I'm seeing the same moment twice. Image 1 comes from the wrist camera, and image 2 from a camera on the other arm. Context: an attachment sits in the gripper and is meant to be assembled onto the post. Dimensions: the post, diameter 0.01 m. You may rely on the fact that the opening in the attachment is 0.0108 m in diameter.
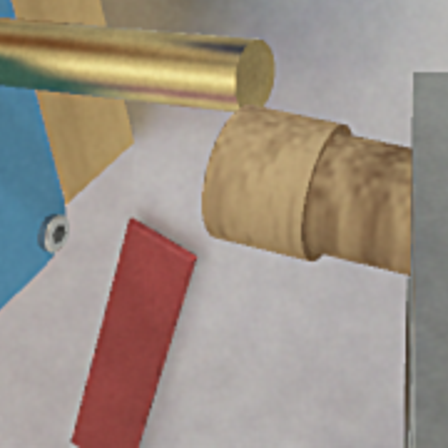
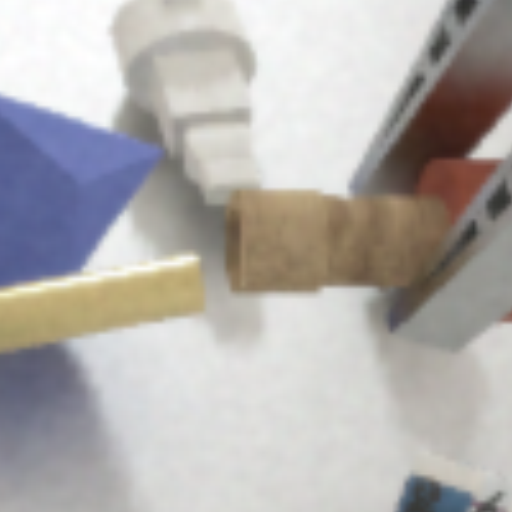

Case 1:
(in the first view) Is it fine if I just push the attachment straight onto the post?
Not yet. Tilt the attachment's rear end 5 deg up in the image and 9 deg toward the camera, pivoting on its leading end. Move the attachment 12 mm up in the image and 8 mm away from the camera. Then guide it straight on.
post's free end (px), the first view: (255, 76)
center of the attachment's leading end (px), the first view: (232, 169)
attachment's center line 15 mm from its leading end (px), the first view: (344, 195)
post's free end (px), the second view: (195, 283)
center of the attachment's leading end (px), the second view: (234, 241)
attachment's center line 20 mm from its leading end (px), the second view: (359, 241)
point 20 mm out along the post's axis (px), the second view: (312, 262)
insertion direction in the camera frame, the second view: [-0.94, 0.19, -0.27]
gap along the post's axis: 4 mm
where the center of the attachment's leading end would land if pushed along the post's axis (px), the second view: (209, 246)
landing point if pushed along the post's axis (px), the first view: (206, 166)
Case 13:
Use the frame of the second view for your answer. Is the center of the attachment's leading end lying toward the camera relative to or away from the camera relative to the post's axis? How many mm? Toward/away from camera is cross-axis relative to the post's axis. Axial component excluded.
13 mm toward
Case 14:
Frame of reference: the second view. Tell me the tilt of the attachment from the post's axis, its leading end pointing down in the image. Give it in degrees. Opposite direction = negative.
-10
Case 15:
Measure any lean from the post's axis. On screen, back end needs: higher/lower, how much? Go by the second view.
Higher, 10°
